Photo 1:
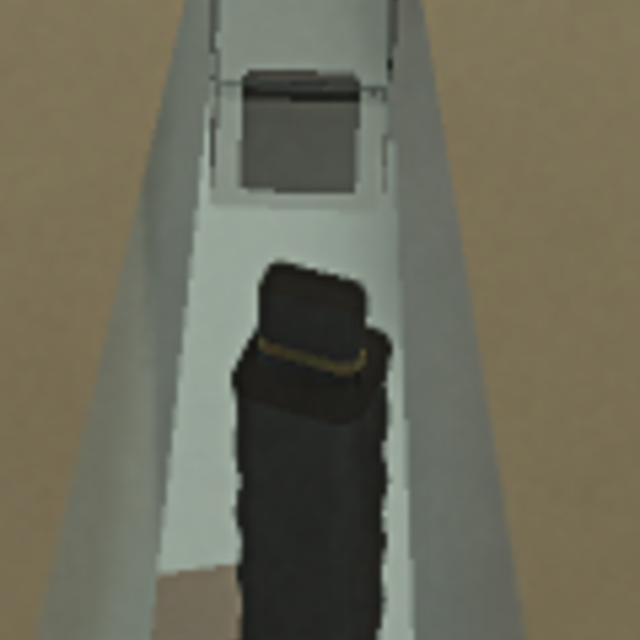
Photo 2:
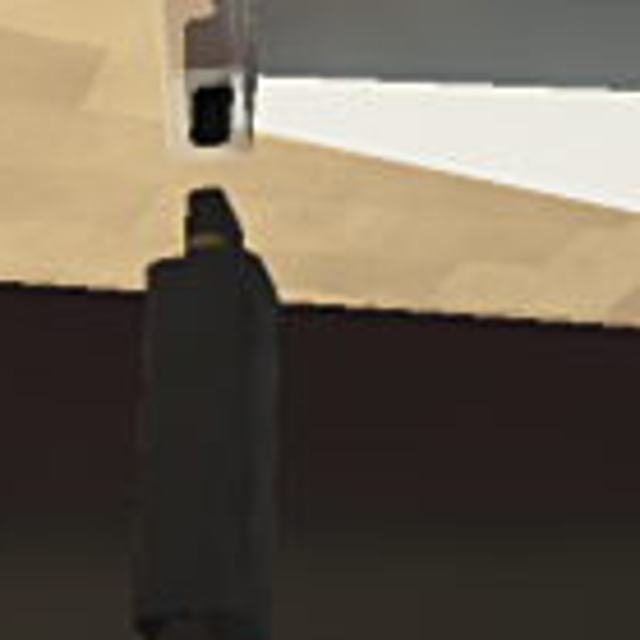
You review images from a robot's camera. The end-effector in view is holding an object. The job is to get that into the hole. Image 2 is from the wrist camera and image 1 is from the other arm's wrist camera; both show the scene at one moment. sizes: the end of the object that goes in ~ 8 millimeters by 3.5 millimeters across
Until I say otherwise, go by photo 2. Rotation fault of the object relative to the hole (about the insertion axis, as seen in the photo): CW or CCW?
CCW

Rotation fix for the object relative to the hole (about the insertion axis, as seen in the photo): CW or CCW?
CW

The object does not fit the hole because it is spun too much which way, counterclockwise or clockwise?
counterclockwise

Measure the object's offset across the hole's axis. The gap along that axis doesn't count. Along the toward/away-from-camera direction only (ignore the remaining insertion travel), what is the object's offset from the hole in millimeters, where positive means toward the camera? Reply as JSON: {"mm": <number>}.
{"mm": -1.3}

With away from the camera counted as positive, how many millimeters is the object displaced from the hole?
1.3 mm

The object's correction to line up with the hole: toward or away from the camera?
Toward

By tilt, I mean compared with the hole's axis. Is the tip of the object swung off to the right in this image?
Yes.

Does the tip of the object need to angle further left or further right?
Further left
